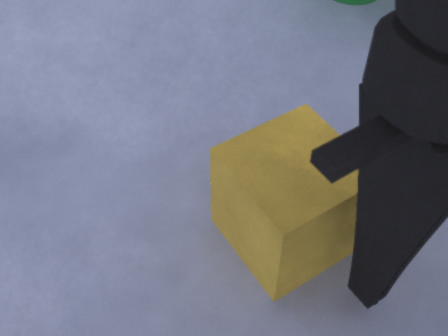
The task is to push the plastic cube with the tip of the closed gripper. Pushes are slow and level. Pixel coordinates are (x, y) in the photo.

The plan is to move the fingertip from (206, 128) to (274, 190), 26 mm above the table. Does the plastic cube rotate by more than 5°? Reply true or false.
false
